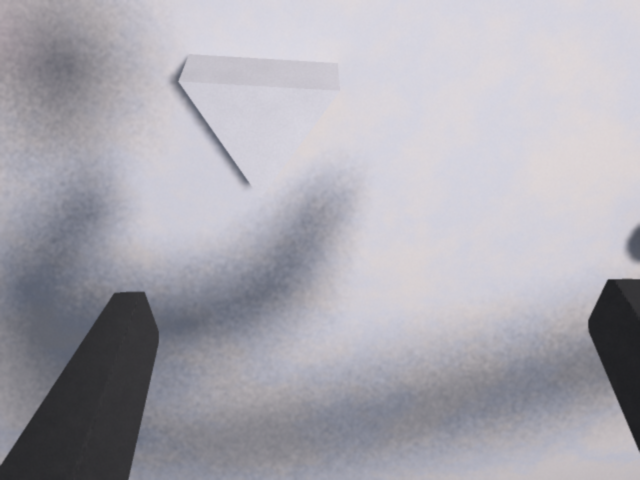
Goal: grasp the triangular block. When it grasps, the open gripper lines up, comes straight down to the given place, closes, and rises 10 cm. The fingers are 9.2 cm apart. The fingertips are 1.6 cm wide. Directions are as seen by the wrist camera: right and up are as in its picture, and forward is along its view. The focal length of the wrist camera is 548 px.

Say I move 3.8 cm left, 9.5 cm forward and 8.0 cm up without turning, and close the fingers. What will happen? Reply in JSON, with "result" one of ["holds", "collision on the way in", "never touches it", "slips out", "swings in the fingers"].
{"result": "holds"}

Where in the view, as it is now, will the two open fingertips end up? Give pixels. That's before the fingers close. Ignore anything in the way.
(130, 69) and (371, 62)

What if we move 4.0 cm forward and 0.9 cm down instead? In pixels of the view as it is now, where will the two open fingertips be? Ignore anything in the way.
(195, 325) and (524, 317)
